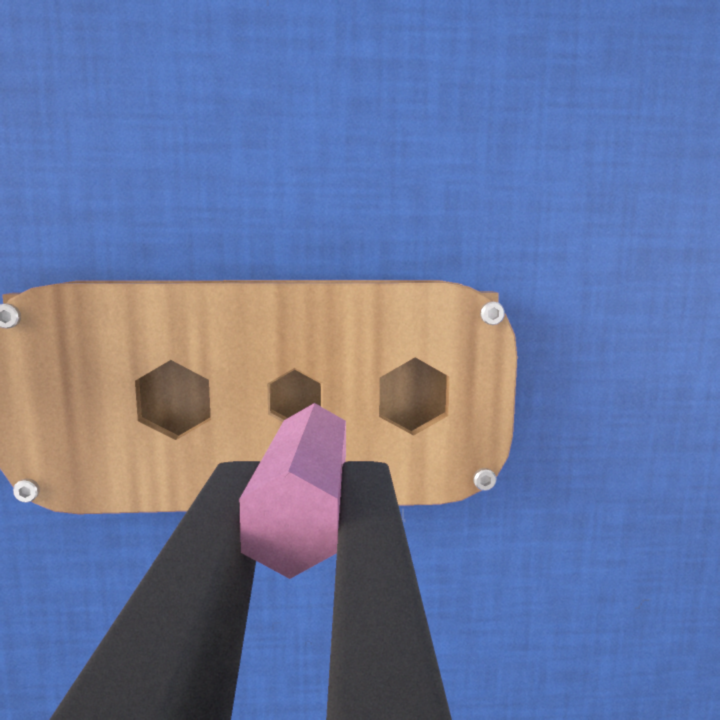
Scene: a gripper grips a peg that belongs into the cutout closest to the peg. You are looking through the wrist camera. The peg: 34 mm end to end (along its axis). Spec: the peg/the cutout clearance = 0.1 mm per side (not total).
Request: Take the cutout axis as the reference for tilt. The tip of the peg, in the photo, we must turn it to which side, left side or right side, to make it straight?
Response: left
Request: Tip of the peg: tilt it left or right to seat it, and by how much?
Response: Left by 4.3°
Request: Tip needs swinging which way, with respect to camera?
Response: Toward the camera.
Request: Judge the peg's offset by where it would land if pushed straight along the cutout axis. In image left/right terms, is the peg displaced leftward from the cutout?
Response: No
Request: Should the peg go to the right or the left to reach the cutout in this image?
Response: The left
